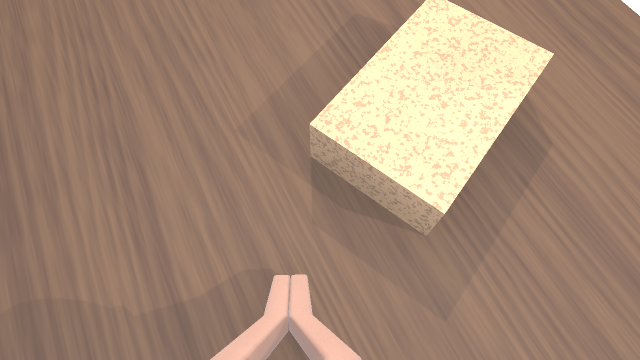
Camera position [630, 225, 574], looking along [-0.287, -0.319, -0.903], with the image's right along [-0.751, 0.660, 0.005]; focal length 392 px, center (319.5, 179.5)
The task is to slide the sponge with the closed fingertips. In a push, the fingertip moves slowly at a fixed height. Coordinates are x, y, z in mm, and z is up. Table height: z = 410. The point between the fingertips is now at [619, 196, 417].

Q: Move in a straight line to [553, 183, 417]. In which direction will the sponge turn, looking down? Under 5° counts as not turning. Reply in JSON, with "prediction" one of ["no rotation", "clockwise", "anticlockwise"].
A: {"prediction": "no rotation"}
